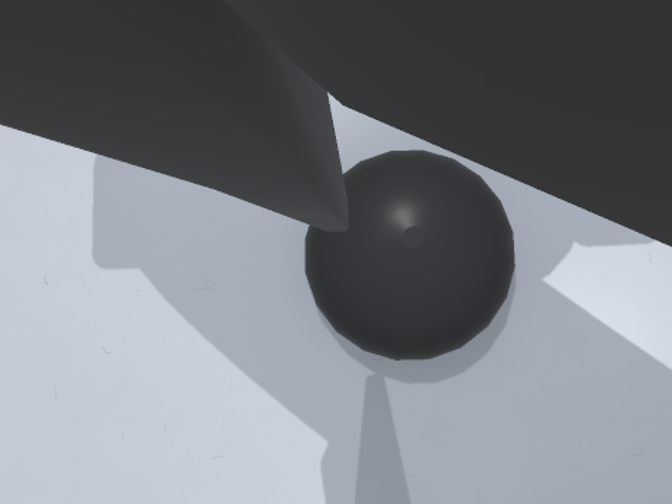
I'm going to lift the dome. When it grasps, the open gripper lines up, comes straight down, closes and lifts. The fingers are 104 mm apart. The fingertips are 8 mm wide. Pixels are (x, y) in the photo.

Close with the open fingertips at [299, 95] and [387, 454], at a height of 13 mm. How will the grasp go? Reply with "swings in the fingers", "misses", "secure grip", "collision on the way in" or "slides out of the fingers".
slides out of the fingers
